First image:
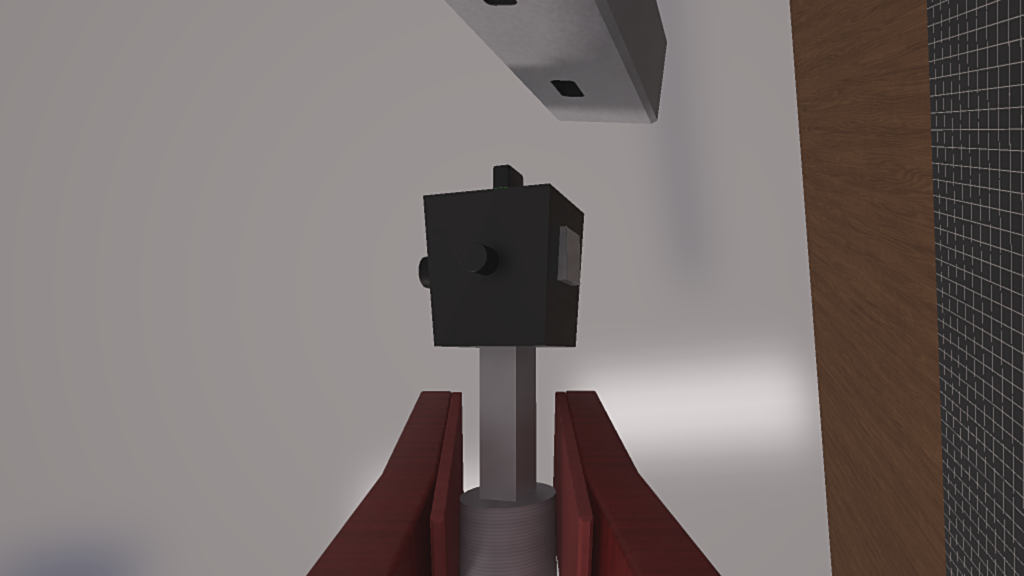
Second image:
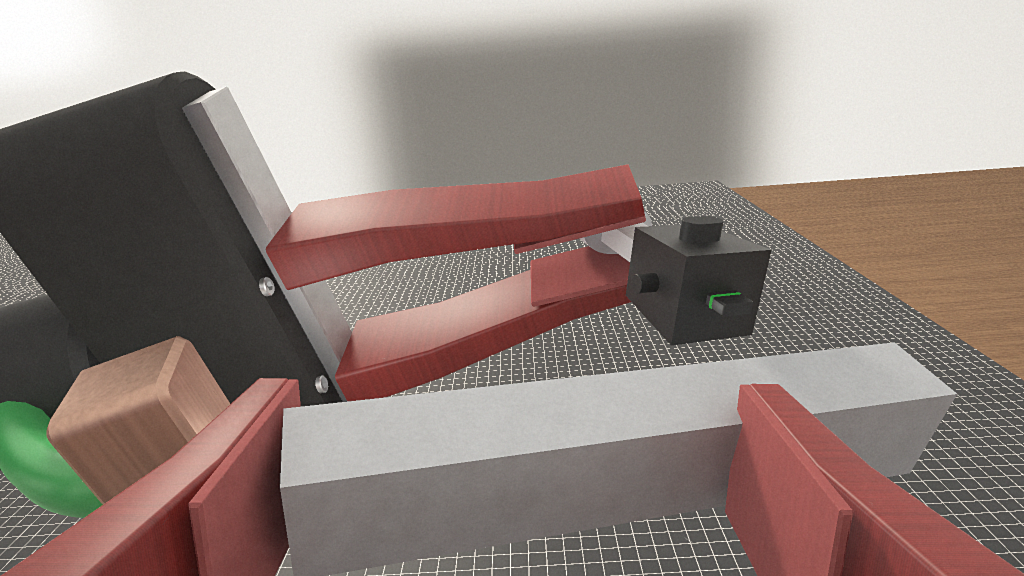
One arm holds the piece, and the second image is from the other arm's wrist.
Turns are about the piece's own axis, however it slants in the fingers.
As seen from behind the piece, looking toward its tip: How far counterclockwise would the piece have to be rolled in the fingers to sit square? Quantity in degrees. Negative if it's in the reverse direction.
-21

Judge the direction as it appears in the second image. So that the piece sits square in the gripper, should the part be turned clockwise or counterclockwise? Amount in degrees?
21 deg counterclockwise

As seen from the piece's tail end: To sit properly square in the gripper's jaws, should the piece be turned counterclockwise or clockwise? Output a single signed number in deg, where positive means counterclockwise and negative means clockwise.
-21
